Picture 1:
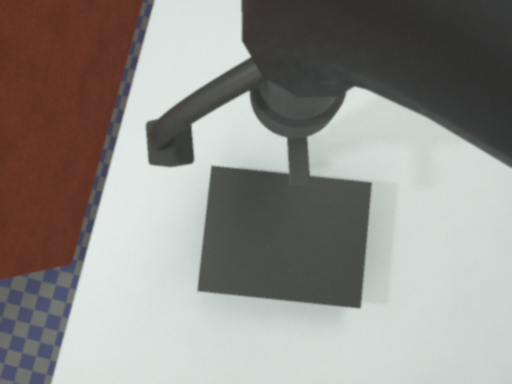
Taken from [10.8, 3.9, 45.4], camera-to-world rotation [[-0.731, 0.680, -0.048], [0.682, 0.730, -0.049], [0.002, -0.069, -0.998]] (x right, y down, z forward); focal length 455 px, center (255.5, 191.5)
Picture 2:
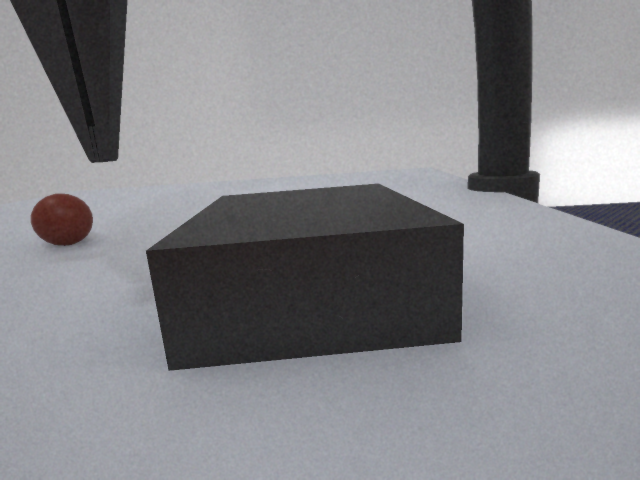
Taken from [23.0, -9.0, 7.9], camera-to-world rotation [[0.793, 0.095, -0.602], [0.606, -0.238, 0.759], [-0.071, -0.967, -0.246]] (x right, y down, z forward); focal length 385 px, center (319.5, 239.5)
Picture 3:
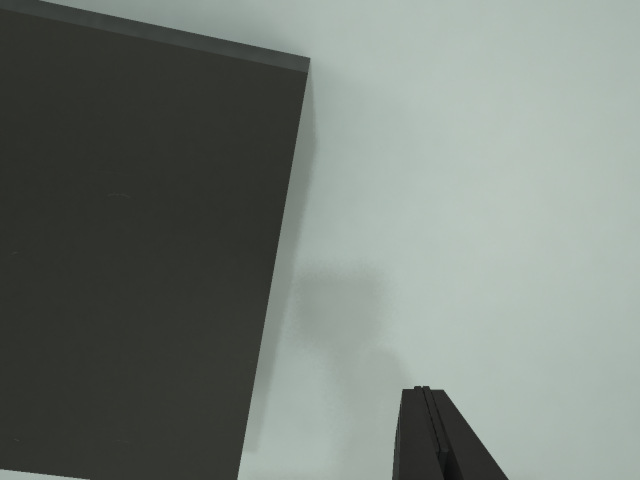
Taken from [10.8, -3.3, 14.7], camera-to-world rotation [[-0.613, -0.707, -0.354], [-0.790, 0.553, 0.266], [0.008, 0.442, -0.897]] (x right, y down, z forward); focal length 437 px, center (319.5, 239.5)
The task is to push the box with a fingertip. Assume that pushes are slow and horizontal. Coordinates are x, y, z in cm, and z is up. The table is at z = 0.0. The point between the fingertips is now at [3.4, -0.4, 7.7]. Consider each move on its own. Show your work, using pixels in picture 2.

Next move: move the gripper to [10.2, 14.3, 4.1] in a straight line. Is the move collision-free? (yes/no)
Path of the gripper's tip: [104, 161] to [381, 194]
Height above the table: 7.7 cm to 4.1 cm
After 14.0 cm, a finger hits the box at [353, 192].
Answer: no

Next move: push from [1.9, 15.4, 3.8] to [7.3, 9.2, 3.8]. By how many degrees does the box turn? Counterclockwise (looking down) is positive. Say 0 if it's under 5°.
Center of mass: [306, 247]
Path: [300, 194] to [302, 210]
Looking along the push, its line passes 0.1 cm right of the center of mass.
That leaves almost no lever to turn it.
Answer: 0

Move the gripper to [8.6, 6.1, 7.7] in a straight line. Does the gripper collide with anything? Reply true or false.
Path of the gripper's tip: [104, 161] to [276, 148]
Height above the table: 7.7 cm to 7.7 cm
Nothing is in the way.
Answer: false
